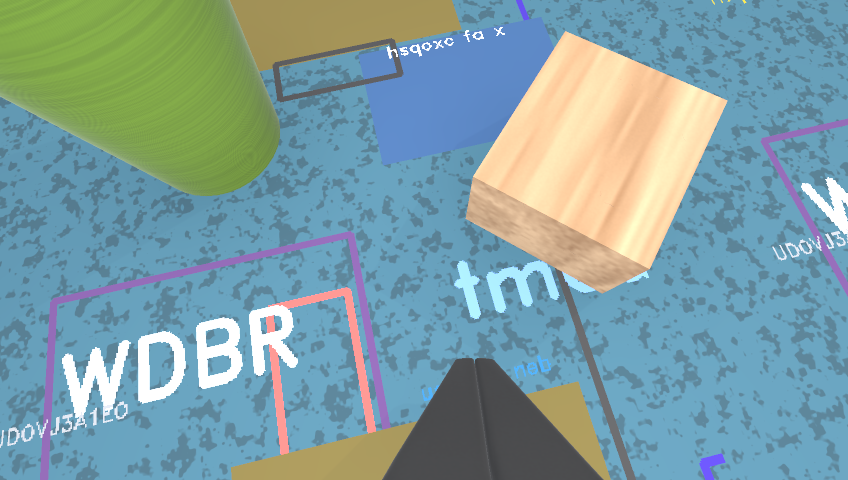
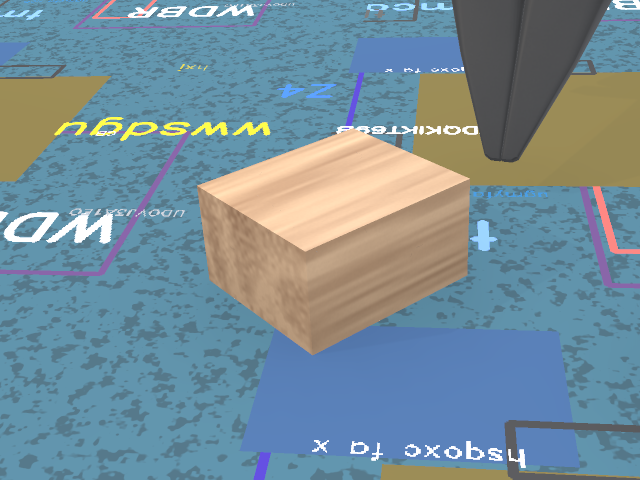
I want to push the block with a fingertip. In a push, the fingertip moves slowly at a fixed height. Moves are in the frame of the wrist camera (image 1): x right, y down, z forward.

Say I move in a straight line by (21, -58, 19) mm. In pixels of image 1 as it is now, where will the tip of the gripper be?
(533, 161)

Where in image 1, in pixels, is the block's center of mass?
(584, 165)

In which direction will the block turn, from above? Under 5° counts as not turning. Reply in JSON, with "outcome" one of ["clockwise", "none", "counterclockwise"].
{"outcome": "clockwise"}
